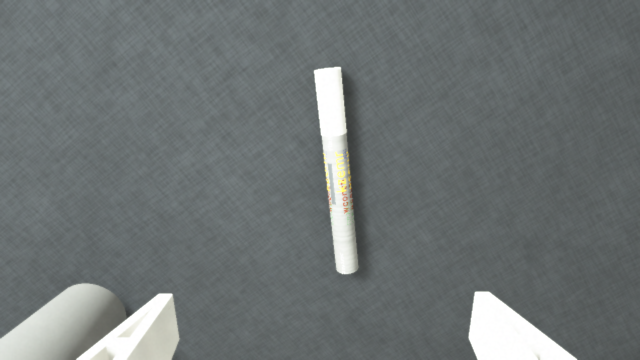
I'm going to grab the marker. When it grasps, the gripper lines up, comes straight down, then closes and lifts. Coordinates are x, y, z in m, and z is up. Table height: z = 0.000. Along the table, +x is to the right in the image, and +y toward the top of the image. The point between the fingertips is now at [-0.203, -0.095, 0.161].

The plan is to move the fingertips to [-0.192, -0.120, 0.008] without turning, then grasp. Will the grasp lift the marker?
Yes
